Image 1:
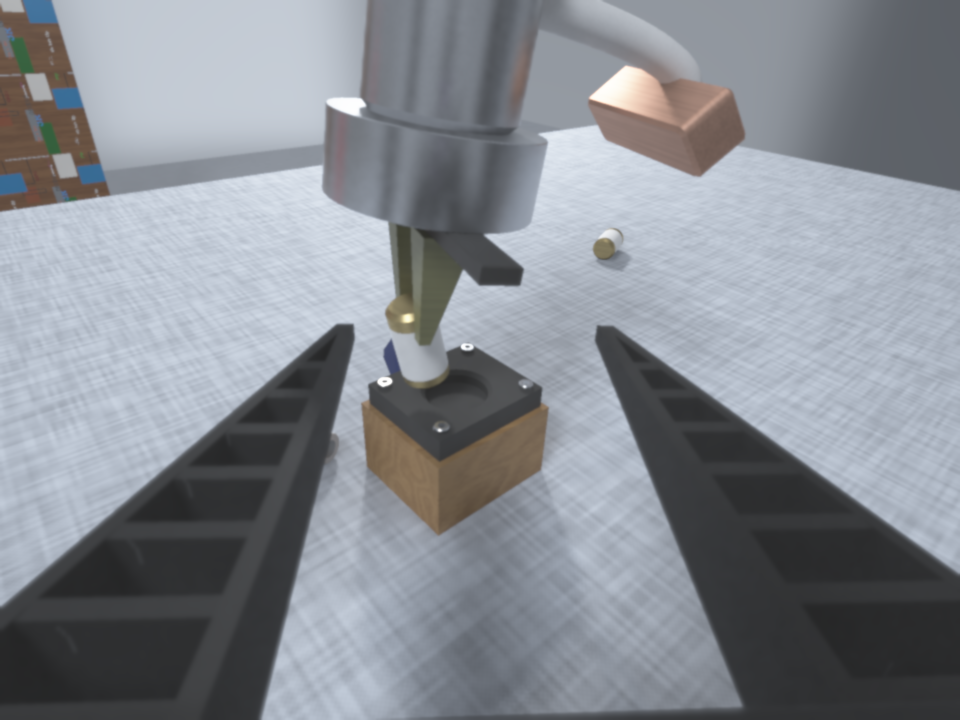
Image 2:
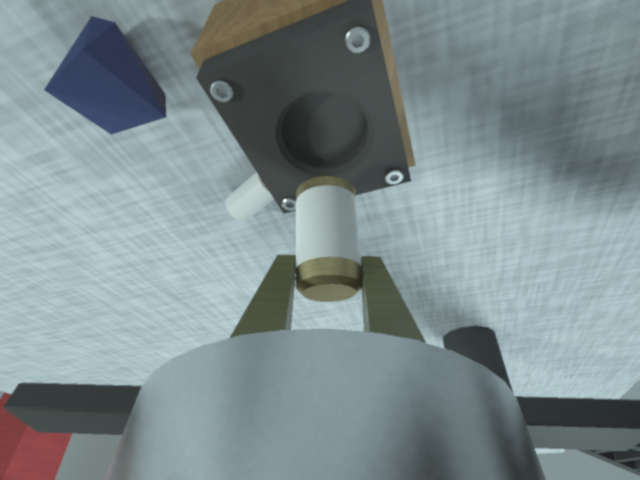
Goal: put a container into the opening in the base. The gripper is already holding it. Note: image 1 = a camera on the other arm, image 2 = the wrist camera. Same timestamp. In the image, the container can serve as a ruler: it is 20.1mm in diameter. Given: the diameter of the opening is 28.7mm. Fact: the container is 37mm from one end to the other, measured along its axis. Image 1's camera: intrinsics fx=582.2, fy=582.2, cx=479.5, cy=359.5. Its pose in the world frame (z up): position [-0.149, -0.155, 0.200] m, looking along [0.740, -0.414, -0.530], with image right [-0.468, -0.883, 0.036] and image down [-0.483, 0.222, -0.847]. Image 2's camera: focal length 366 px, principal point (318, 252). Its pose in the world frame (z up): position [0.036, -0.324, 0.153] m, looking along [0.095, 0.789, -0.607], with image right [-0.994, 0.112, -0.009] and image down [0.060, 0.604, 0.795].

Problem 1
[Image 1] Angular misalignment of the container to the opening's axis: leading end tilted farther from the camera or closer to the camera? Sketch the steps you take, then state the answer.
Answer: Leading end at (427, 376)
30 mm back along its center line: (412, 319)
If it were straight, that would be at (426, 314)
The difference has a component of 3.2 px closer to the camera
At about 1.17 px/mm, that's 3.2 / 1.17 = 2.7 mm
Its tail end leans asin(2.7 / 30) = 5° that way, so its leading end points farther from the camera
=> Farther
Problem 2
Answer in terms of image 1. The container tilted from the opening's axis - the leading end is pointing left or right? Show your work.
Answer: Leading end at (427, 376)
30 mm back along its center line: (412, 319)
If it were straight, that would be at (426, 314)
The difference has a component of 13.7 px left
At about 2.49 px/mm, that's 13.7 / 2.49 = 5.5 mm
Its tail end leans asin(5.5 / 30) = 11° that way, so its leading end points right
=> Right
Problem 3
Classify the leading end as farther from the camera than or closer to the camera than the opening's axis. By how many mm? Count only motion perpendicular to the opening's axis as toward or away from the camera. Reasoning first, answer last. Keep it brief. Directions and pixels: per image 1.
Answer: Image 1: leading end at (427, 376), opening at (456, 388)
Image 2: leading end at (325, 189), opening at (324, 137)
Let g be the gap along the axis, d the offset away from image 1's camera, and s the offset to the right in image 1
s ≈ -12.9 mm
In image 1 it looks 5.2 mm out along the axis: 0.82 g + 0.57 d + 0.02 s = 5.2
In image 2 it looks 0.2 mm across the axis (right is positive): -0.94 d + 0.33 s = 0.2
Solving: g = 10.0 mm, d = -4.7 mm
=> Closer, 4.7 mm
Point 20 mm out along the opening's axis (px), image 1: (457, 350)
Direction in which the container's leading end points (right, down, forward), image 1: [0.14, 0.78, 0.61]
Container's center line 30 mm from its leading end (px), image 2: (328, 270)
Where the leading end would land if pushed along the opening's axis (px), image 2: (325, 170)
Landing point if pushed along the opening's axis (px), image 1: (427, 395)
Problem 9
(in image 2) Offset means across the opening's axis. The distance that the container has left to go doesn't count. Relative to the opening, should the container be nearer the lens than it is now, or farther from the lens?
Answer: Nearer
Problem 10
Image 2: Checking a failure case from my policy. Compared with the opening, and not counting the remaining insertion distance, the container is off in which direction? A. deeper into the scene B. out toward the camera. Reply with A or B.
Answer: A
